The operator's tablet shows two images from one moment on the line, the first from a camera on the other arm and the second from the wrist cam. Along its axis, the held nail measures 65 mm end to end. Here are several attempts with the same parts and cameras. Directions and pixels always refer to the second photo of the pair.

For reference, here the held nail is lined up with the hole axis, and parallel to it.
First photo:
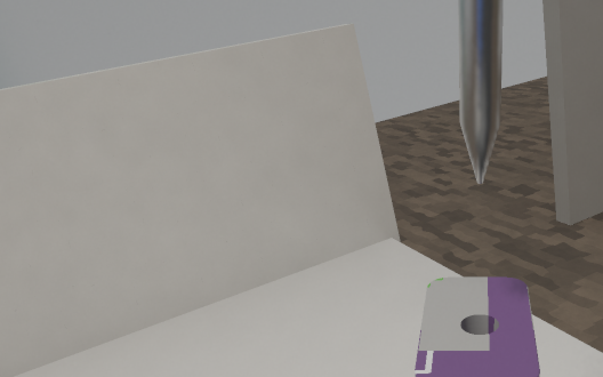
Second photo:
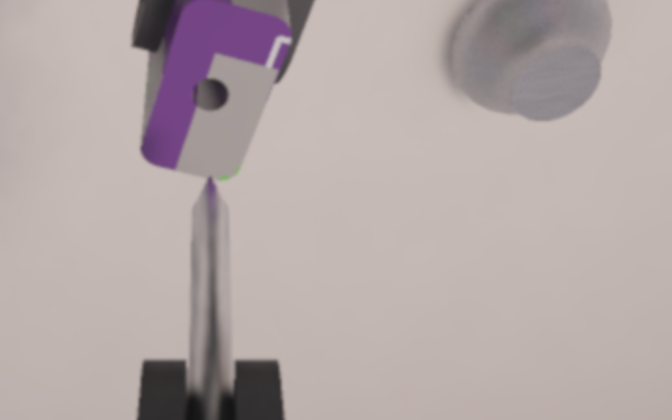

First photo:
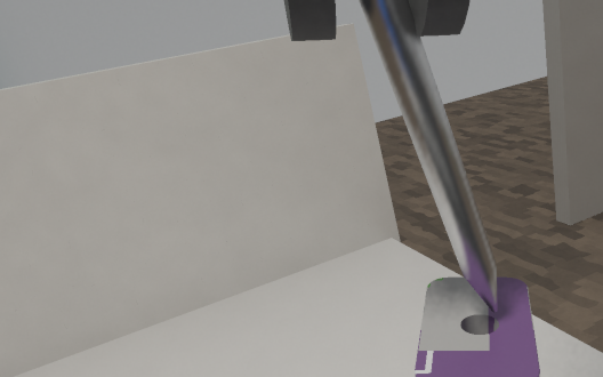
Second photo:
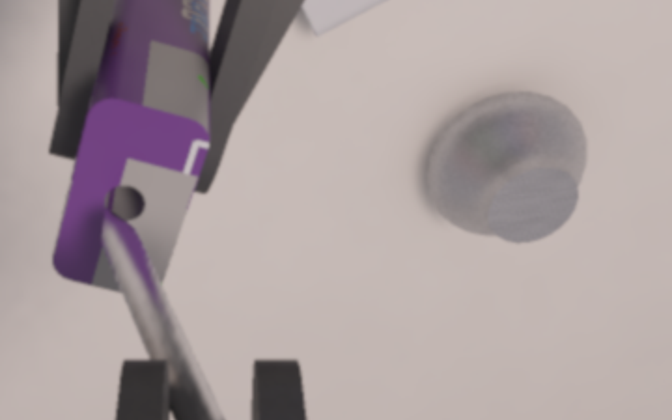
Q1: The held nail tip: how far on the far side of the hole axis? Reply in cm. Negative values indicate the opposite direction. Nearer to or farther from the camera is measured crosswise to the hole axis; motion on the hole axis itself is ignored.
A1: +0.05
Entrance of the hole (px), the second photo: (124, 203)

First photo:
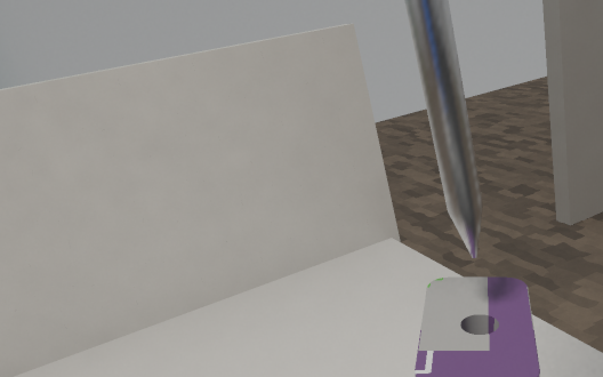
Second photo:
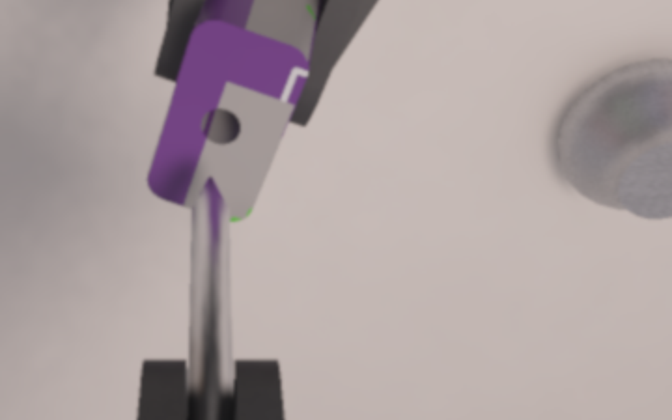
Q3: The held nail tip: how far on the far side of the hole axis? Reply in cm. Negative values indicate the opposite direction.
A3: +0.29
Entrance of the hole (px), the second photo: (221, 126)
